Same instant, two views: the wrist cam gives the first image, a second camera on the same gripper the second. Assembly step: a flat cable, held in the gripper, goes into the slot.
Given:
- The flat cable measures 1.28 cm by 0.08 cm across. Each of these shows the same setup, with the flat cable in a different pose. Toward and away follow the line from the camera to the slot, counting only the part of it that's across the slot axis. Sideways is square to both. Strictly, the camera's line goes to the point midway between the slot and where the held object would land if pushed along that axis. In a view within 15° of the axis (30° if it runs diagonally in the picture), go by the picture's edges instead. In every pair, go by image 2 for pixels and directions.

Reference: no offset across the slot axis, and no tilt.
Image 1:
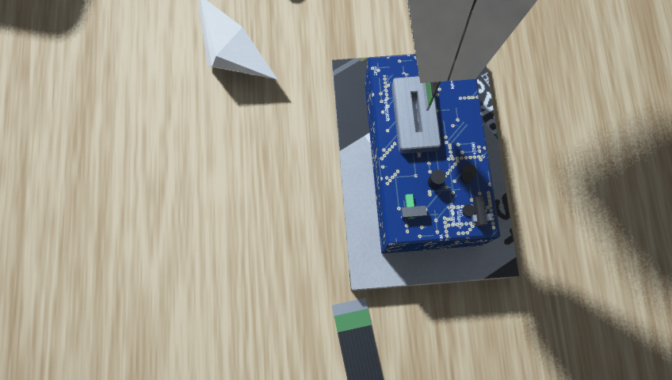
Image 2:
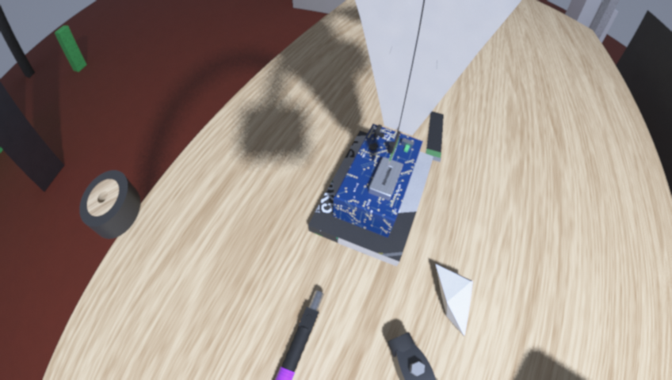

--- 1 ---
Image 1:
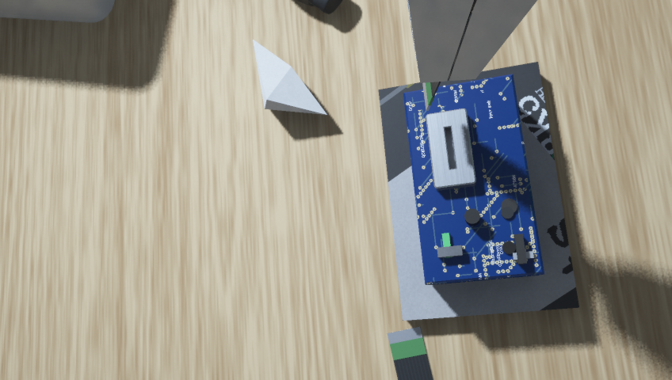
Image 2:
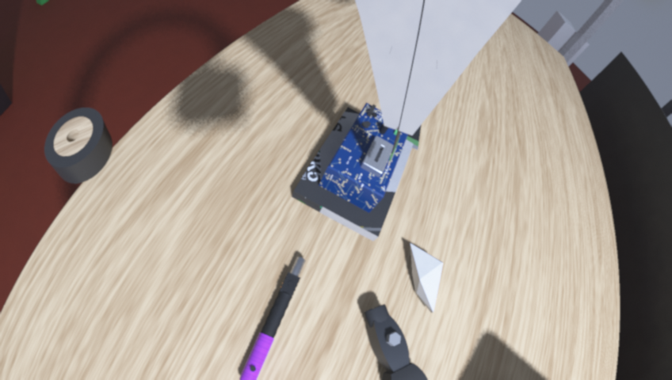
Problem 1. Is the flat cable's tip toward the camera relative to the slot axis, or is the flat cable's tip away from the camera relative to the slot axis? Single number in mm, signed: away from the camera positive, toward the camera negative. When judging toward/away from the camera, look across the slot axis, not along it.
-13.1
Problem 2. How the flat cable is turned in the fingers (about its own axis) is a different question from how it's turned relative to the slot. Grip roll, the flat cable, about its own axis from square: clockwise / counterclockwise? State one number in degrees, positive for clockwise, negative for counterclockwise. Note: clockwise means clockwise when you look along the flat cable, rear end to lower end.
0
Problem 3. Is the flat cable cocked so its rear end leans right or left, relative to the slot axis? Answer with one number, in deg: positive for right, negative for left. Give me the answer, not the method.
-14
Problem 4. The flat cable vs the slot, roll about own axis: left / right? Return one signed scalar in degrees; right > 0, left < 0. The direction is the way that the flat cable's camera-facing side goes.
0
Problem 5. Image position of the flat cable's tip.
x=392, y=157
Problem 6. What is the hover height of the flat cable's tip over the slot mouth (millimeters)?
17.7 mm

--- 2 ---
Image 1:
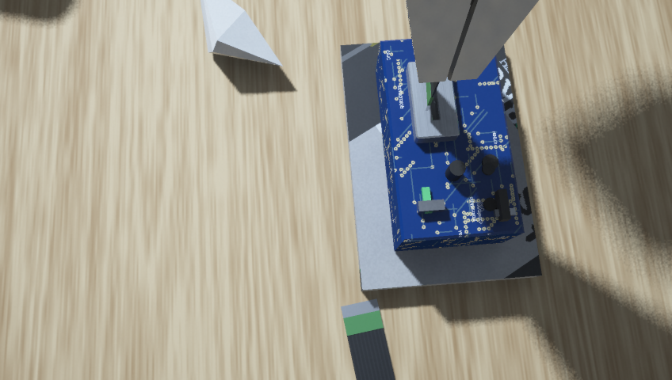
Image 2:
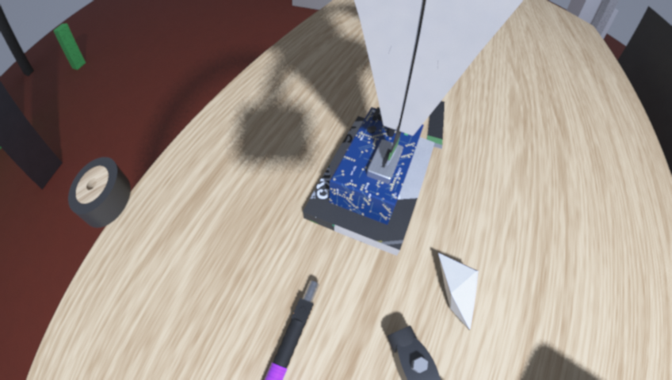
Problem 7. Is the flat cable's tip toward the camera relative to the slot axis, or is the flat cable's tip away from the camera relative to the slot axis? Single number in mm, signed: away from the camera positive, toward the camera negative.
-1.4
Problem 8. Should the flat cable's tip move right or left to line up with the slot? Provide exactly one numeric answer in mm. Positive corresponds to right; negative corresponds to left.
-2.8
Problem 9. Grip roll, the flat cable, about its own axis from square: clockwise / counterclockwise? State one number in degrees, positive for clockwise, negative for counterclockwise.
+4
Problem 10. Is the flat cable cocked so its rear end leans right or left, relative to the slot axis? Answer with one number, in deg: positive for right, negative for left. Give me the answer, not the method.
0
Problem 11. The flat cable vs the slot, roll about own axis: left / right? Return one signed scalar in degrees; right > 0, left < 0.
-4
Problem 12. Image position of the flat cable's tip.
x=391, y=157
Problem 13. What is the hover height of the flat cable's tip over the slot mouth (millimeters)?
3.4 mm
